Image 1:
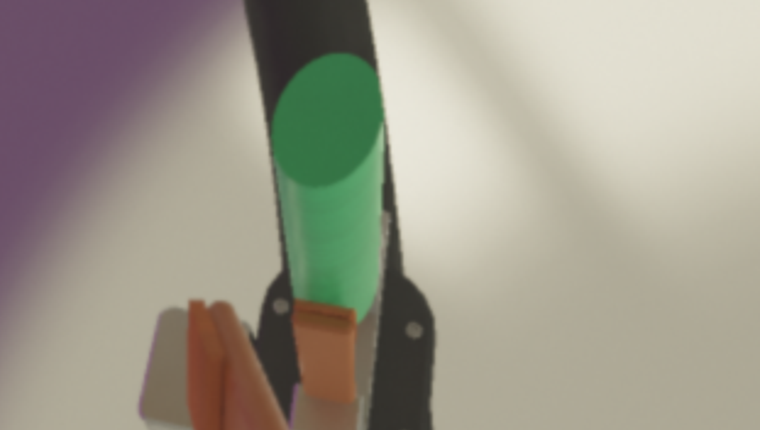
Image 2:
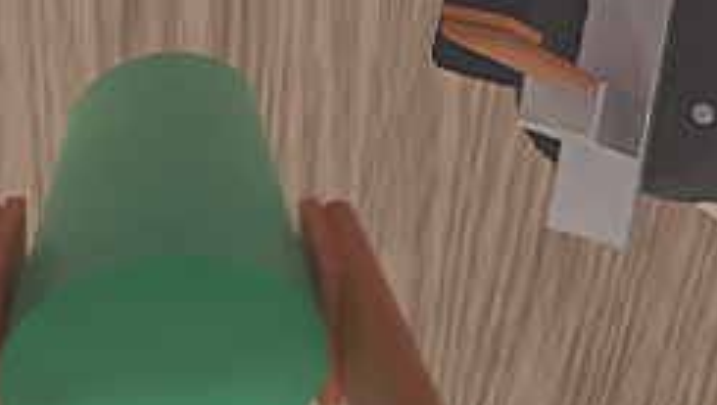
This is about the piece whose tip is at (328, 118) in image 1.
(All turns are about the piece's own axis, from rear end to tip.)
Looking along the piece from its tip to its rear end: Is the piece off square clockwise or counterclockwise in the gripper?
Clockwise
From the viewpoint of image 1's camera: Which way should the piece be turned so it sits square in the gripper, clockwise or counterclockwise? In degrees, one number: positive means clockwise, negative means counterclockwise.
-10
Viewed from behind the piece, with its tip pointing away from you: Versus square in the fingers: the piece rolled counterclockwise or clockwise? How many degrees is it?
Counterclockwise, 10 degrees
